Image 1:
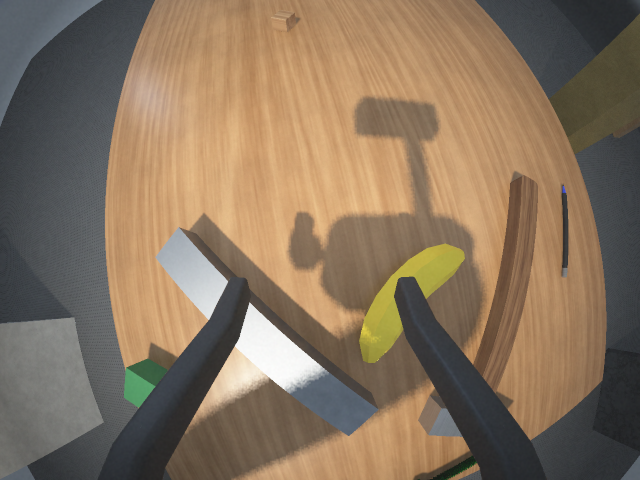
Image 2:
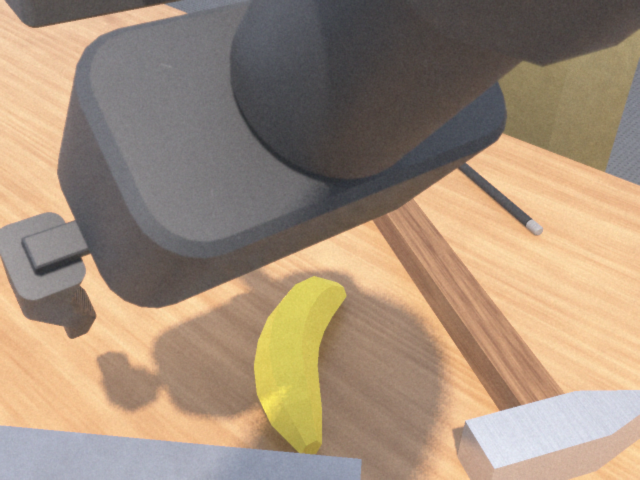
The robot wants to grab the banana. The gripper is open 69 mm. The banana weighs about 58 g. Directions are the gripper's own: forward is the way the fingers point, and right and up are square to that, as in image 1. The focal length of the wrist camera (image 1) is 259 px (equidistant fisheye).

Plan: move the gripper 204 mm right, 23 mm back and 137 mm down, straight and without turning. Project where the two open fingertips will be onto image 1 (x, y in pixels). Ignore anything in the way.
(501, 400) and (547, 382)

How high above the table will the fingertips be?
11 mm

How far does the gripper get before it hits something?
About 200 mm
